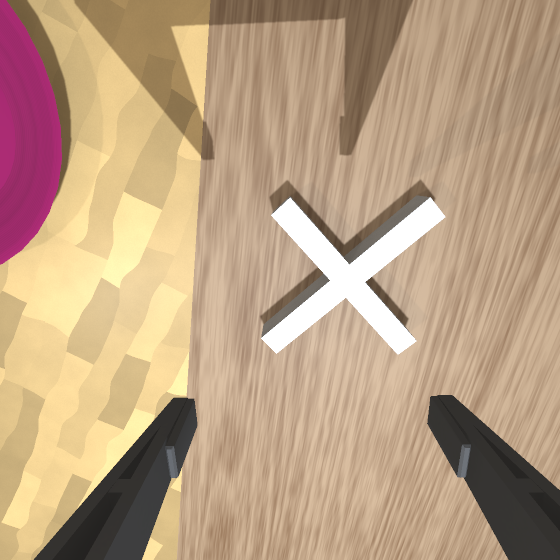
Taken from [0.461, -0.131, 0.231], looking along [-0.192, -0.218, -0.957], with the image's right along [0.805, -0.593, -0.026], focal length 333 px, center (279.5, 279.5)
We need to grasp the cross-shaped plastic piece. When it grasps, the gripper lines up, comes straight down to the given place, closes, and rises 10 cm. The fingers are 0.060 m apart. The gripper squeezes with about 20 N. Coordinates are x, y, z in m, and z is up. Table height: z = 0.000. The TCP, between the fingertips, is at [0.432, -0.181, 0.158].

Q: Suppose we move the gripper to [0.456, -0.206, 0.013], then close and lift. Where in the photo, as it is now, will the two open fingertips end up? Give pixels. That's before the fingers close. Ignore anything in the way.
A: [302, 276] and [391, 274]

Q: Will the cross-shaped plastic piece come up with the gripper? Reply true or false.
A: true

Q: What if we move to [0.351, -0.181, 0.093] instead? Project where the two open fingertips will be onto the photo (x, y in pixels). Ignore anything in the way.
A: [107, 403] and [227, 402]

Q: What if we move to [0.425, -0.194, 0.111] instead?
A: [233, 364] and [381, 362]

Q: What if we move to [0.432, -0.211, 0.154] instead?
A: [265, 470] and [472, 469]

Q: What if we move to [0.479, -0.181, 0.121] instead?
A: [327, 272] and [505, 268]
